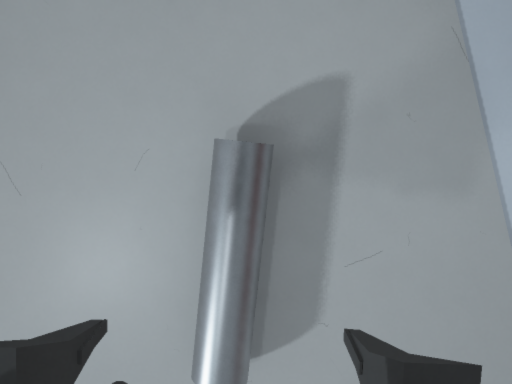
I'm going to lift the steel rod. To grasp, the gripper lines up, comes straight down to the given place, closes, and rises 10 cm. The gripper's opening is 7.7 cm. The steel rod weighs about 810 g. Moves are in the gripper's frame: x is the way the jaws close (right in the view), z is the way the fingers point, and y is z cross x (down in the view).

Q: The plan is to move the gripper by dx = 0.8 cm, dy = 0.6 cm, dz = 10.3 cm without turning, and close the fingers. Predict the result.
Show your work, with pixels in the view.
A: Open fingertips: (182, 263) and (323, 269)
Their height above the table: 1.5 cm
Way in: clear.
The fingers overlap it by 1.6 cm from their tips.
Width at the pads: 3.1 cm
Once gripped, the pads press on it head-on.
Weight: about 810 g
Center of mass: (231, 262), 0.2 cm horizontally from the middle of where it's gripped
The pads can hold that.
Answer: It's held firmly, and lifts cleanly.

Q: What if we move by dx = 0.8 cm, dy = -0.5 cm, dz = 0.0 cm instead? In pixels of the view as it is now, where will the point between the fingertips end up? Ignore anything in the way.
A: (252, 315)

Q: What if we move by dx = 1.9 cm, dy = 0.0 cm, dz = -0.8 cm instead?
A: (285, 342)

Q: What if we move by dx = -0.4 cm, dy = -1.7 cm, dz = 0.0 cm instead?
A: (214, 278)

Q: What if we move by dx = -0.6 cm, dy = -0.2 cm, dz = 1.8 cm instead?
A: (213, 303)
